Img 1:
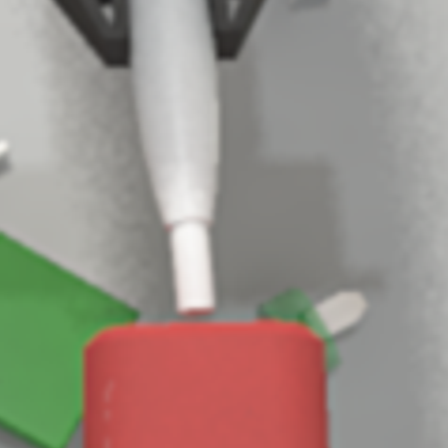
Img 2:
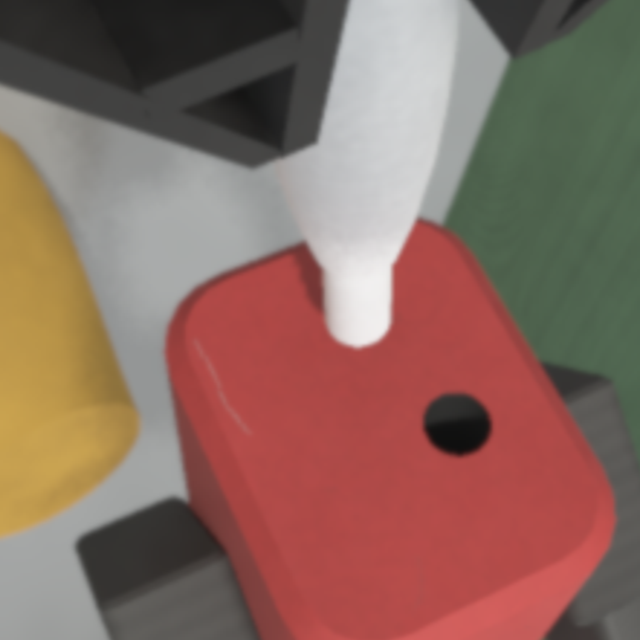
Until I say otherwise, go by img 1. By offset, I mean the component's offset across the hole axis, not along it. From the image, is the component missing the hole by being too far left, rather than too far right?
Yes

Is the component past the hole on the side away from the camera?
Yes

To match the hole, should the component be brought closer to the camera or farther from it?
Closer

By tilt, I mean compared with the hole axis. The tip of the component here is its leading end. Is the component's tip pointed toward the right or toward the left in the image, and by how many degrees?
Toward the right, 4°

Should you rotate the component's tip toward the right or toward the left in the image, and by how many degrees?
Toward the left, 4°

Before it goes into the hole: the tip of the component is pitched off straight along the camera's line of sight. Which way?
Toward the lens

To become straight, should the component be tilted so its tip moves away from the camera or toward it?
It should be tilted so its tip moves away from the camera.
